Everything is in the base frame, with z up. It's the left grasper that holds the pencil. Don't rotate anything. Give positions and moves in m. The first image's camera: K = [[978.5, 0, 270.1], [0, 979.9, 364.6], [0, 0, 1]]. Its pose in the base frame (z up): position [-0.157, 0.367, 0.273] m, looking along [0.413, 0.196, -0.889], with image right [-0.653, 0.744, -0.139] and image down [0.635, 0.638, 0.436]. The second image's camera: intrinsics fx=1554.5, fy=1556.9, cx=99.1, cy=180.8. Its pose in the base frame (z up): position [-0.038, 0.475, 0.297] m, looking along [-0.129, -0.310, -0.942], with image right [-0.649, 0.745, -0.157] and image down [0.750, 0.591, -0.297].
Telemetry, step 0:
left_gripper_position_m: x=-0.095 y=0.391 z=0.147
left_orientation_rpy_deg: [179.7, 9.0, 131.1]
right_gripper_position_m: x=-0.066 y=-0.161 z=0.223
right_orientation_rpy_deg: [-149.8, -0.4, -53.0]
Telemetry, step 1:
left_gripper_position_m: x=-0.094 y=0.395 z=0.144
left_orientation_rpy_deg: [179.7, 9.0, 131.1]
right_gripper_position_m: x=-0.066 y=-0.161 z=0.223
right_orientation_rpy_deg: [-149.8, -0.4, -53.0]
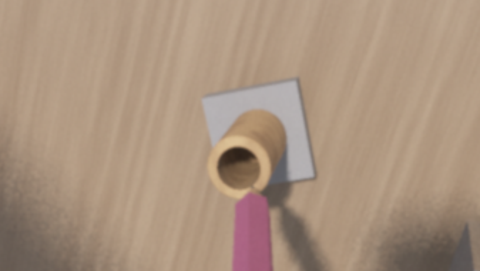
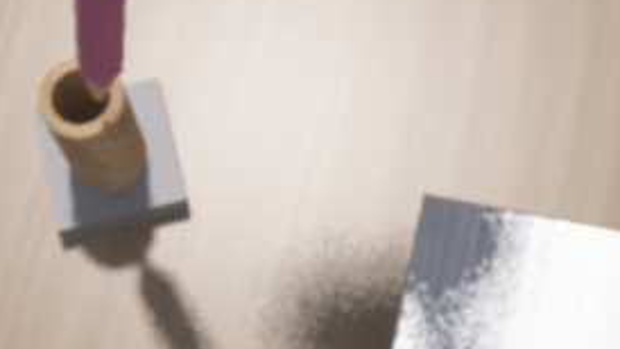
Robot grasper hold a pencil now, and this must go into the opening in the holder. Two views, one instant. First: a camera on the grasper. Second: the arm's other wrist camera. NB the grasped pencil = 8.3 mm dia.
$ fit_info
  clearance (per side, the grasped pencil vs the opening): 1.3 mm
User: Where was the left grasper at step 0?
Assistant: x=-0.095 y=0.391 z=0.147
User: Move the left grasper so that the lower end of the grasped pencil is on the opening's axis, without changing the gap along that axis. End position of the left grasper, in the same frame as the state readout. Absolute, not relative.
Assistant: x=-0.094 y=0.390 z=0.144
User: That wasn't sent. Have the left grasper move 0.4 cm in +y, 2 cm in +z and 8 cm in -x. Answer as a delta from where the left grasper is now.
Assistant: x=-0.080 y=0.004 z=0.020
